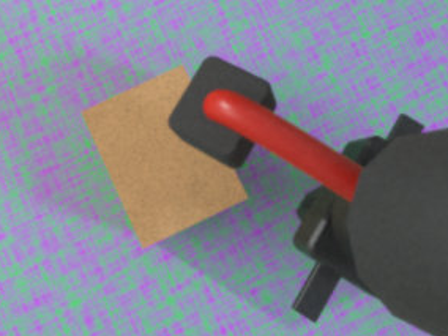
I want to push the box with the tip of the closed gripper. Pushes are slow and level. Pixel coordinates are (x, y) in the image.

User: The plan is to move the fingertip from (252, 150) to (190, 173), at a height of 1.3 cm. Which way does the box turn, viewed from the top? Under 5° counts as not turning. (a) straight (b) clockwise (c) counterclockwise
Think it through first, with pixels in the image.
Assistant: In the image, it goes mostly left.
The center of mass is at (162, 157).
The push's line passes below the center of mass.
Pushing left, below the center of mass, turns it clockwise.
Answer: b
